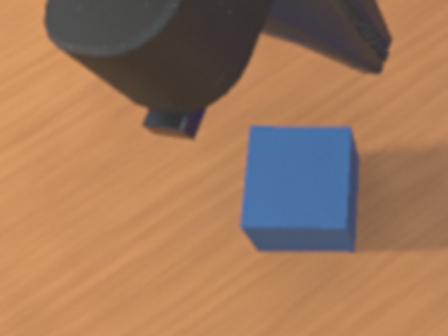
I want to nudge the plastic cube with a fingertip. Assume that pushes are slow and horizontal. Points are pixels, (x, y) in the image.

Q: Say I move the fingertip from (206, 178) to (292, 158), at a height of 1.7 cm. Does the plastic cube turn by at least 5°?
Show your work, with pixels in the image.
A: In the image, it goes mostly right.
The center of mass is at (303, 190).
The push's line passes above the center of mass.
Pushing right, above the center of mass, turns it clockwise.
Answer: Yes.
